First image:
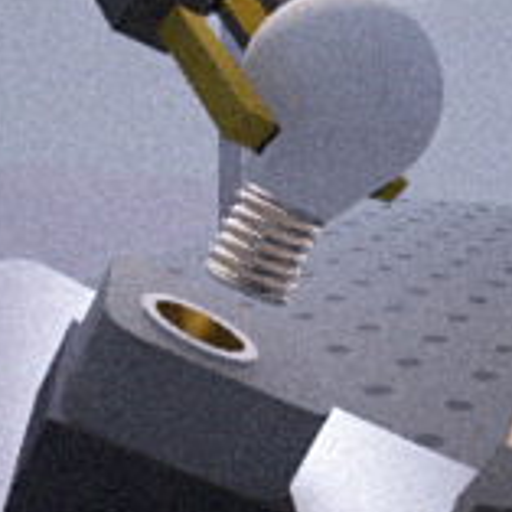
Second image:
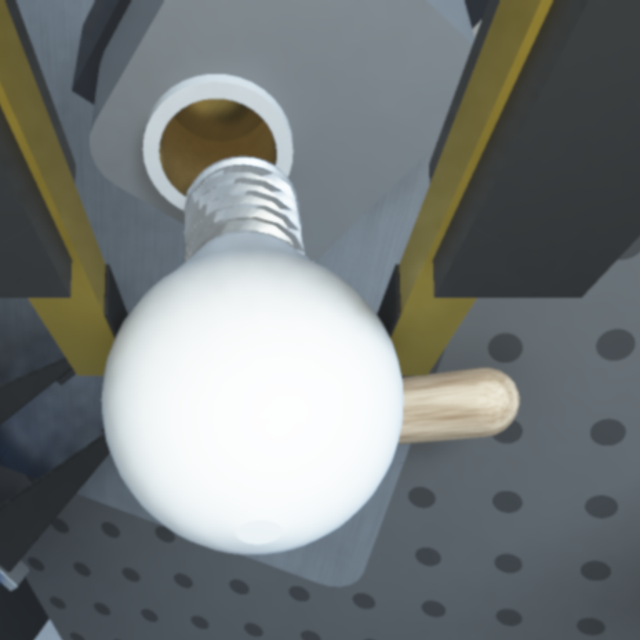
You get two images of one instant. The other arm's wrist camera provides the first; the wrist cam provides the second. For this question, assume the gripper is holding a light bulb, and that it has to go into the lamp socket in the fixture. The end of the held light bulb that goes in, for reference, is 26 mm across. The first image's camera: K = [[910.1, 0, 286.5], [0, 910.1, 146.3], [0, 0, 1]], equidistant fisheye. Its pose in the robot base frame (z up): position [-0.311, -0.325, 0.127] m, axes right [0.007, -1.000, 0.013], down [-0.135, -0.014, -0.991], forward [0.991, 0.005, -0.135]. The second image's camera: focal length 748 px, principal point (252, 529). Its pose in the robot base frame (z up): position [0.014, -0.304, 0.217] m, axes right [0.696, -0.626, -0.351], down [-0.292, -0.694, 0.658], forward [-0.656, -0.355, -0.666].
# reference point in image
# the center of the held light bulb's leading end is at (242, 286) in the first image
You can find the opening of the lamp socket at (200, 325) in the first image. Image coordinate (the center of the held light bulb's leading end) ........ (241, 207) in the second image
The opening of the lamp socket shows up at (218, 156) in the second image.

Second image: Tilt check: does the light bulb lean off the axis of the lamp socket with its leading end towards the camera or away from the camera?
away
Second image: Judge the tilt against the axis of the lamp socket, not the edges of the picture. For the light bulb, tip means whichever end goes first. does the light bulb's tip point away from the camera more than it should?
yes
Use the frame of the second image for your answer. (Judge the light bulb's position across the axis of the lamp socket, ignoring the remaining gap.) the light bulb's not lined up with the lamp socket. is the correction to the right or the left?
to the left
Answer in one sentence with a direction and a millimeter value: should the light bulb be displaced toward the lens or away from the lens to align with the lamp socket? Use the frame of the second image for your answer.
It should be displaced 2.2 mm toward the lens.
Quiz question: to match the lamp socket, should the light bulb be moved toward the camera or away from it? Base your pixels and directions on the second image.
Toward it
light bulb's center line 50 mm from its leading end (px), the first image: (327, 119)
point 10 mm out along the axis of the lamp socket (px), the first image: (216, 293)
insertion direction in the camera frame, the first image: [-0.46, 0.89, 0.06]
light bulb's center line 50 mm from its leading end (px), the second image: (250, 372)
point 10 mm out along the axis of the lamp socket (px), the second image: (217, 184)
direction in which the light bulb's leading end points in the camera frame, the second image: [-0.04, -0.86, 0.52]
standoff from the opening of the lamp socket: 14.6 mm
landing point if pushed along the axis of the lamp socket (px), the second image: (241, 165)
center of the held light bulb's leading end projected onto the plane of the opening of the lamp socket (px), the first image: (218, 332)
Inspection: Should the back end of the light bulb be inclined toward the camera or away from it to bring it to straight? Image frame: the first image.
The back end should be inclined 3° toward the camera.
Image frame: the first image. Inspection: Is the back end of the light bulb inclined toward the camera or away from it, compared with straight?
The back end is inclined 3° away from the camera.
